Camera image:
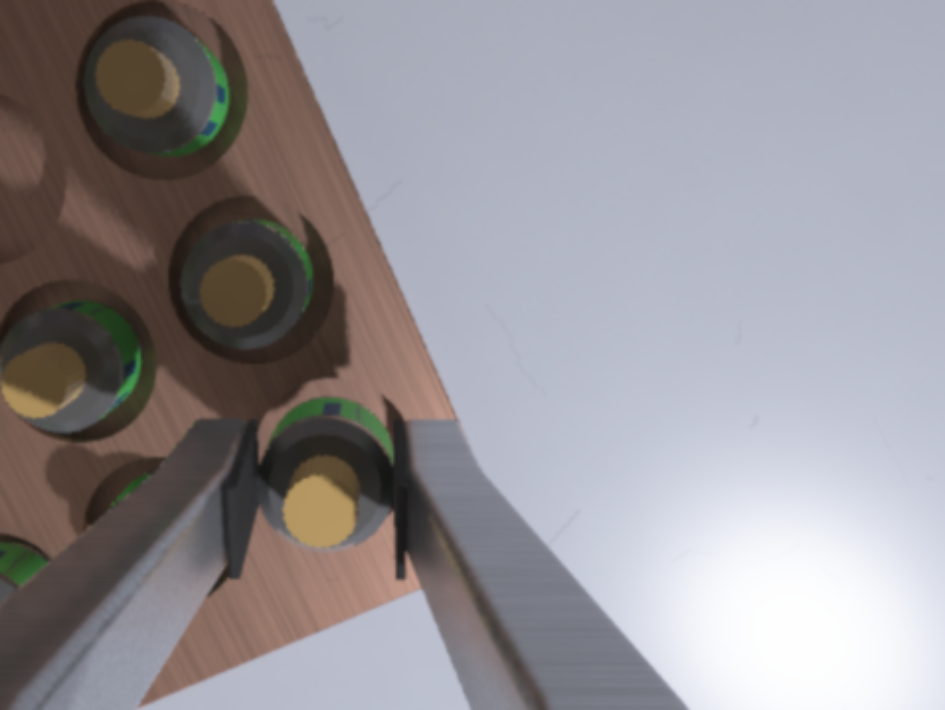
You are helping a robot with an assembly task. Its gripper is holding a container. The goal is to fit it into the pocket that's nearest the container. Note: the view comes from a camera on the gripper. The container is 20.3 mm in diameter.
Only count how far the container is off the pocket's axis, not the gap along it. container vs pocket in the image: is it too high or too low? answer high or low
high
